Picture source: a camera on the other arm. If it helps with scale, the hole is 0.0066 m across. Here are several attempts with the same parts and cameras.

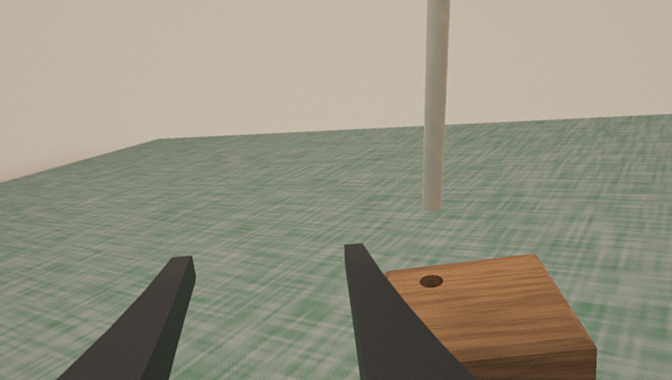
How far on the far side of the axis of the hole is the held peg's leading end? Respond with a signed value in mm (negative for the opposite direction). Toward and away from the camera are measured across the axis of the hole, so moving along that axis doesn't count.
-3.7

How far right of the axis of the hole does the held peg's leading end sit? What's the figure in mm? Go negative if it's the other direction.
+2.1
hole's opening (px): (431,281)
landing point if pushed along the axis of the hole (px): (439,288)

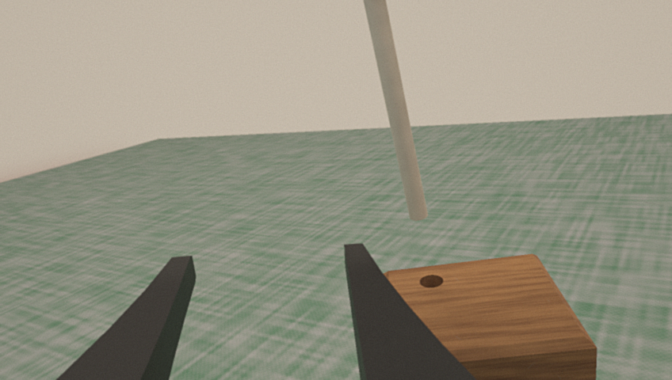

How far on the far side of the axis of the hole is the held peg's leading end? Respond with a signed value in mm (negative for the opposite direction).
+0.6

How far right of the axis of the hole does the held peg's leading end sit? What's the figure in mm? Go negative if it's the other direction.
-1.6
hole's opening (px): (431,281)
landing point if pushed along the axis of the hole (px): (425,280)

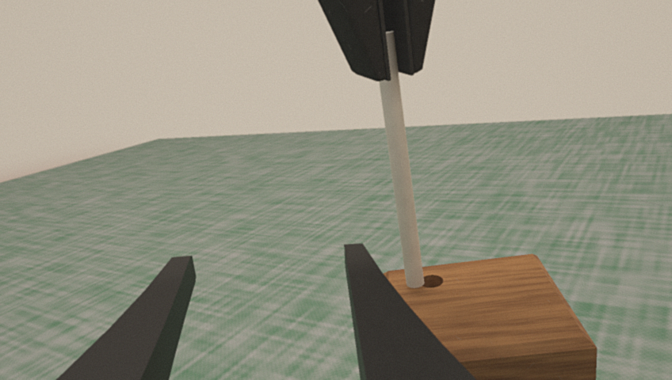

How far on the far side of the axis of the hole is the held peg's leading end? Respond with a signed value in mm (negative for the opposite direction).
-1.9

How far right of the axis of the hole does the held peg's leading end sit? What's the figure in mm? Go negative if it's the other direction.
-4.5
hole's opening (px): (431,281)
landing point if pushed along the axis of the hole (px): (415,286)

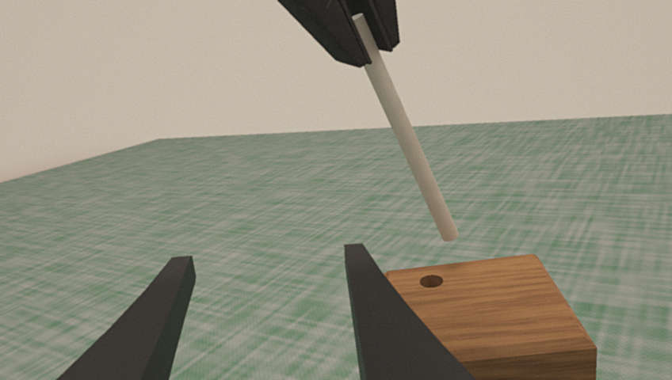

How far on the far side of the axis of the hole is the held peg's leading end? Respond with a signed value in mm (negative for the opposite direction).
+10.1

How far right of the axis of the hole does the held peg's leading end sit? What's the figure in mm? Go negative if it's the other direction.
+6.5
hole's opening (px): (431,281)
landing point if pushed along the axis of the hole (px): (452,261)
